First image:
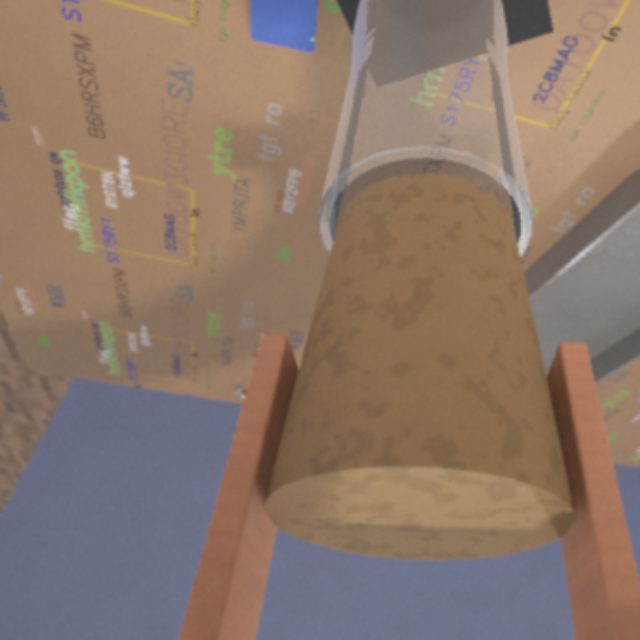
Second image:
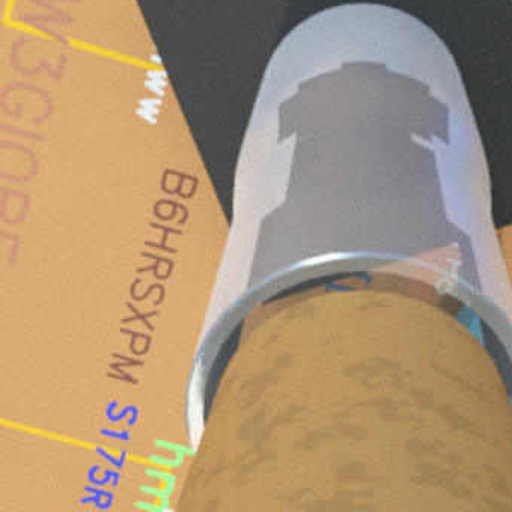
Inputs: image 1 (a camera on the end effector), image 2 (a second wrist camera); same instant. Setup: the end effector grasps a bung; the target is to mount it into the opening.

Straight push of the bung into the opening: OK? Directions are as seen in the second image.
Yes. It's lined up and straight, so guide it straight in.
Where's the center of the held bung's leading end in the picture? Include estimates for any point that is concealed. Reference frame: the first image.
(425, 240)
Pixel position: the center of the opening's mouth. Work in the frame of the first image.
(424, 233)
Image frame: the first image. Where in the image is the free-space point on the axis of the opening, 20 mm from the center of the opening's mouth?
(422, 336)
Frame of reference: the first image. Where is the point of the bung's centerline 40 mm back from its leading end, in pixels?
(418, 502)
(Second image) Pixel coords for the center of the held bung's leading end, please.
(361, 425)
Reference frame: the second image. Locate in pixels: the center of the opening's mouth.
(362, 418)
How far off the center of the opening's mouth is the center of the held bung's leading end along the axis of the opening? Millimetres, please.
1.6 mm
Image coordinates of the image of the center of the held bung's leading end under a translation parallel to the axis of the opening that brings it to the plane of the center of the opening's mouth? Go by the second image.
(361, 417)
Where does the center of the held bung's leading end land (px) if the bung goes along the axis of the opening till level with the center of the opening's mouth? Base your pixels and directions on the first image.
(425, 233)
